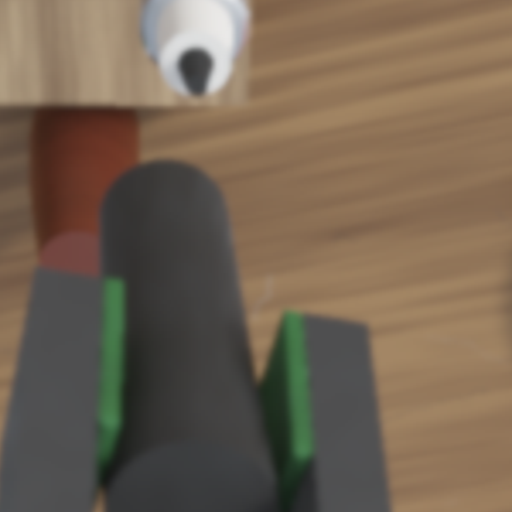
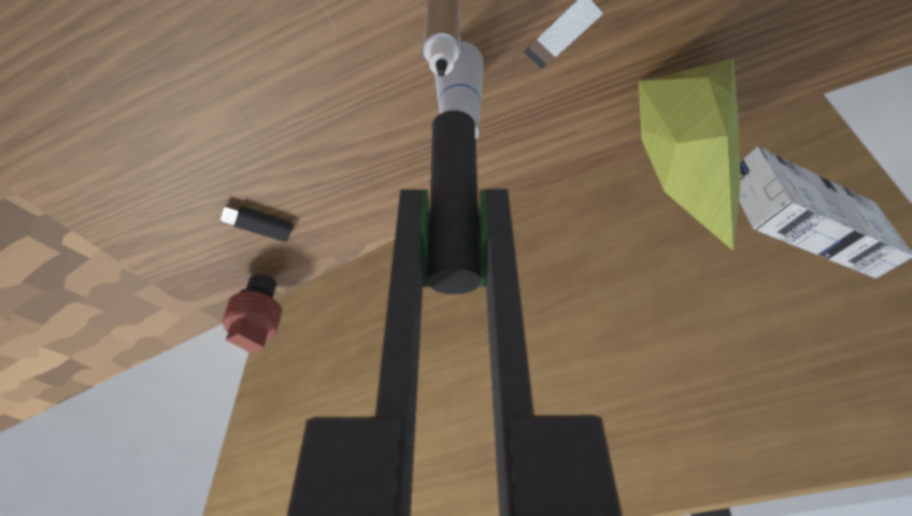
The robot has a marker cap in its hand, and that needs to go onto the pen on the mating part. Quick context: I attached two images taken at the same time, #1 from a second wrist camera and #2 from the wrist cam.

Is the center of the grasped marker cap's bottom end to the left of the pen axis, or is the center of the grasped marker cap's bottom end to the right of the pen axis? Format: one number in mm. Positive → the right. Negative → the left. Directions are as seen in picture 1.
-4

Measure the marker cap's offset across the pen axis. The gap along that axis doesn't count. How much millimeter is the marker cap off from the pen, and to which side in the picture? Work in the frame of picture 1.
4 mm to the left

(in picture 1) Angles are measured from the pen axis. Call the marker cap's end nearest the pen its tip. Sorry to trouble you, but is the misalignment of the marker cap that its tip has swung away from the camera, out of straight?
Yes

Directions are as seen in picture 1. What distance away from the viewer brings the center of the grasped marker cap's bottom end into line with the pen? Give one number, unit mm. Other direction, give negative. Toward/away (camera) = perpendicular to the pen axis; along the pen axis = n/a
1

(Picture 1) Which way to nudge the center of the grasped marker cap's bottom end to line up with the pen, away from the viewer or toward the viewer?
away
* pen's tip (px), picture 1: (196, 86)
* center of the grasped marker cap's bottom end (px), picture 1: (163, 219)
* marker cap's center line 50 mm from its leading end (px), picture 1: (188, 491)
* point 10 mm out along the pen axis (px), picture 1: (199, 130)
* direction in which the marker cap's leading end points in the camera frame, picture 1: [-0.06, -0.54, 0.84]
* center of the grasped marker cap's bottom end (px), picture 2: (453, 125)
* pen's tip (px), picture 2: (441, 73)
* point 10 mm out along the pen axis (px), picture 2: (440, 90)
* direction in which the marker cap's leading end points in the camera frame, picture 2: [-0.01, -0.84, 0.54]
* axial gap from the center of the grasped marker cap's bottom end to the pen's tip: 29 mm
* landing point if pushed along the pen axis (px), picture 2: (453, 73)
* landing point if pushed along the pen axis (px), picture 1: (161, 80)
